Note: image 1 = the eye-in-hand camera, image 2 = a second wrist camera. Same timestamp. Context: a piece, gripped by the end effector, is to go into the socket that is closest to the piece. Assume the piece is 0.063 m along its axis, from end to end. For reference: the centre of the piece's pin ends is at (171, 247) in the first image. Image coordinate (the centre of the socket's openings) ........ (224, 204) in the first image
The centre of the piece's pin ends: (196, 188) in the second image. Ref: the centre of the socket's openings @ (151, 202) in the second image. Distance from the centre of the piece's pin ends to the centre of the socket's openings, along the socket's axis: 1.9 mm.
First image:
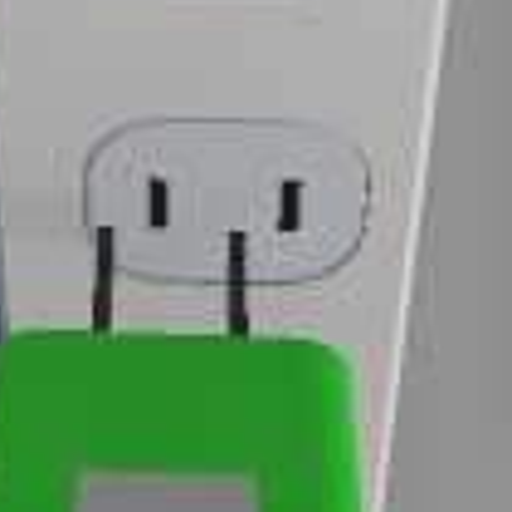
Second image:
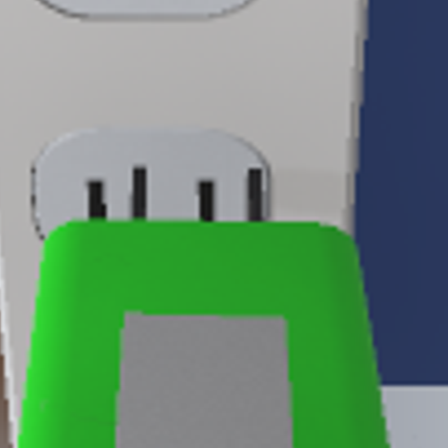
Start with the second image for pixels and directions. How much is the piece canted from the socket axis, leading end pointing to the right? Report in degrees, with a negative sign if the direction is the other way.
0

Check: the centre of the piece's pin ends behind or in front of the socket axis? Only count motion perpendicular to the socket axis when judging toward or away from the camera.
In front

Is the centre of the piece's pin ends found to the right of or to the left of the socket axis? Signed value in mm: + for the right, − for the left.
5.1

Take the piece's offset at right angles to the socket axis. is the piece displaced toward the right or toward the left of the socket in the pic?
toward the right

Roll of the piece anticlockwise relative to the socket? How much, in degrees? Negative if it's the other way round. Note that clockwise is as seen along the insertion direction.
-1

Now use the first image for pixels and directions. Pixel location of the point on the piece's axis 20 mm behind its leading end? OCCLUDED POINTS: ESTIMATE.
(167, 425)

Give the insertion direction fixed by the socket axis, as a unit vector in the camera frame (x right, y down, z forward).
[0.05, -0.58, 0.81]

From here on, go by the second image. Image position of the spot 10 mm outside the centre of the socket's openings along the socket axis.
(149, 267)

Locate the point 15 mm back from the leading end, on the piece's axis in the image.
(198, 283)

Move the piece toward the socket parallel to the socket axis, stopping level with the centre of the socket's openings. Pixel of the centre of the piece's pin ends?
(196, 176)

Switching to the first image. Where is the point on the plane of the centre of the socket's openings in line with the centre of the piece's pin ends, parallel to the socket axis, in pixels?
(171, 233)

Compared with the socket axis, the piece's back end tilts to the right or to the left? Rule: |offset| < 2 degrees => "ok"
ok
